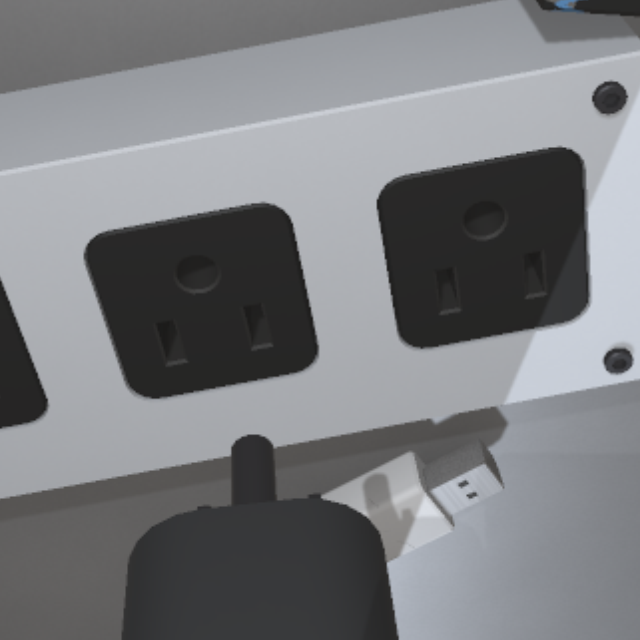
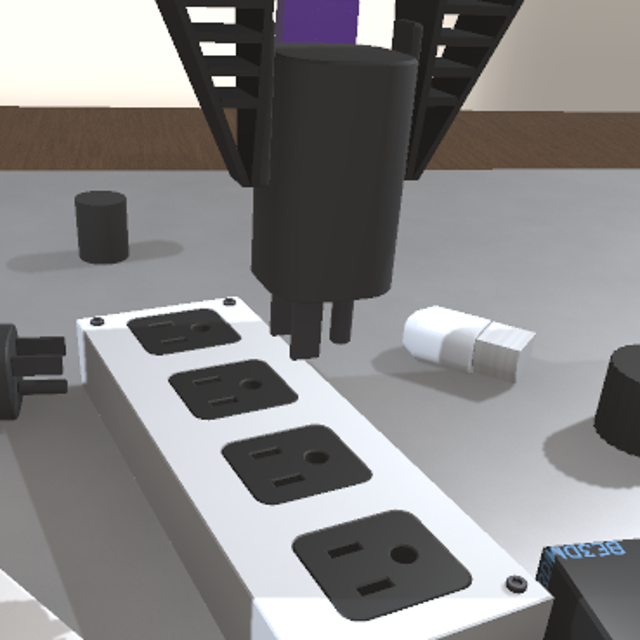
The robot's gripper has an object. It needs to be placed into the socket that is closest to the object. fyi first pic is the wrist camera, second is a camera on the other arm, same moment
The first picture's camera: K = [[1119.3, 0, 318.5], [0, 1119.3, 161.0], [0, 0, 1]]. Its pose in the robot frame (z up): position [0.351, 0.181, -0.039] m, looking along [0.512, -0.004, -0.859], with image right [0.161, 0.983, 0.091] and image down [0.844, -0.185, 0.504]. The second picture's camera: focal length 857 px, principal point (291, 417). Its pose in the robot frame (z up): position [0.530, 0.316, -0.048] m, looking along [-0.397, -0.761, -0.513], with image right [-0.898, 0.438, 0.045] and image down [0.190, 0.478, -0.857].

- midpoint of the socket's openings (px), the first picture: (206, 307)
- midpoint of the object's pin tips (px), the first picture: (257, 485)
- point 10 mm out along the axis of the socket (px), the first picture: (206, 353)
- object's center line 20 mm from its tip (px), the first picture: (263, 635)
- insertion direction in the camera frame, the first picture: [-0.09, -0.50, 0.86]
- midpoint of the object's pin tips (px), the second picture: (315, 343)
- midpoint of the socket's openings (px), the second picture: (295, 461)
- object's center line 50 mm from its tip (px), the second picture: (333, 107)
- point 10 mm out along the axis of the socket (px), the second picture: (297, 427)
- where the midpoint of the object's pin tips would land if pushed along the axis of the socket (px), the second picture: (306, 473)
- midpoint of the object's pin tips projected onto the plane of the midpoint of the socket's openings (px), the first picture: (246, 298)

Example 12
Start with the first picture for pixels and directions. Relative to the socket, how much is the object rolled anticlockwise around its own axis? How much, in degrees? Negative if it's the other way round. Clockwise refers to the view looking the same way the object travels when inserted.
-5

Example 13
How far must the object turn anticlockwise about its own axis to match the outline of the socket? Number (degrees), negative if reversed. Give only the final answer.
5

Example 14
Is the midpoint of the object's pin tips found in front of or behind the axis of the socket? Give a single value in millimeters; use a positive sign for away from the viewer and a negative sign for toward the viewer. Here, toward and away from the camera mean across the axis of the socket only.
-1.2

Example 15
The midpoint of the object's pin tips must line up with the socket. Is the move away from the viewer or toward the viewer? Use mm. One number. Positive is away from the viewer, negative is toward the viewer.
1.2

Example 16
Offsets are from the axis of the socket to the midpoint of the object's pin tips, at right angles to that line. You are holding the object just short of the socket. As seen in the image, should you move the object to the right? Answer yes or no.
No

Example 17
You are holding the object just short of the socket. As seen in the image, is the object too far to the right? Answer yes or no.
Yes
